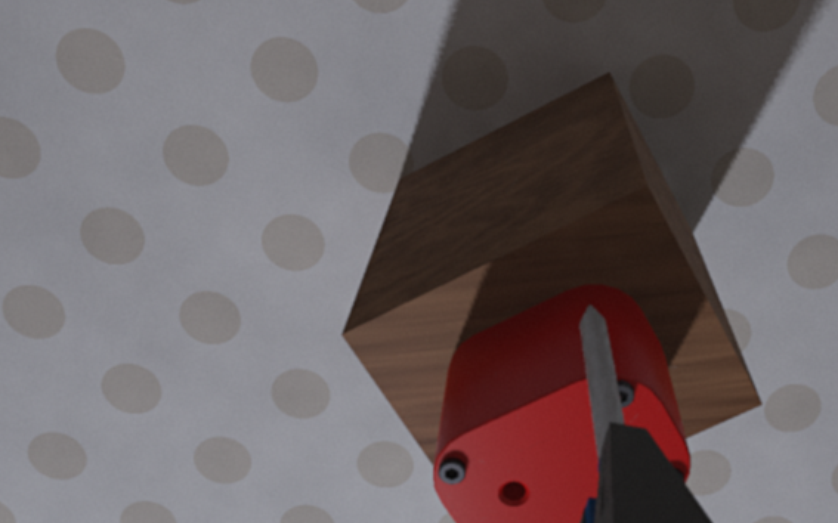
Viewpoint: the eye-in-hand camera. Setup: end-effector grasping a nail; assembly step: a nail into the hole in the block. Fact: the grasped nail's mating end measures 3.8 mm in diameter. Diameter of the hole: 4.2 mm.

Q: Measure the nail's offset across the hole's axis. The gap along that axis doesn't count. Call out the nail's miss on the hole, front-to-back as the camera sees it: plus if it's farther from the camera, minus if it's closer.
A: -40.1 mm
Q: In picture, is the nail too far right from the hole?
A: Yes
